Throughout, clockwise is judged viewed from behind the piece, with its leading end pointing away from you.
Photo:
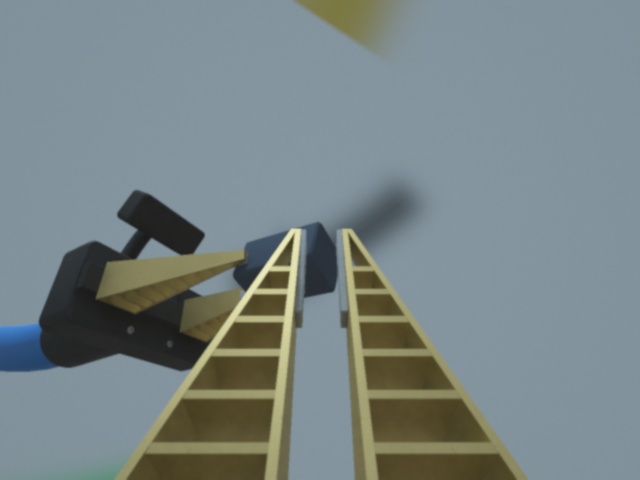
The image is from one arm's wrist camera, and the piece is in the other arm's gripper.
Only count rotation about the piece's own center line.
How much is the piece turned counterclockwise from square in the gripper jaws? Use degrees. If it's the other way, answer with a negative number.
17

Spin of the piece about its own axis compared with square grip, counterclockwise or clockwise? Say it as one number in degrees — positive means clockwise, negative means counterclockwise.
-17
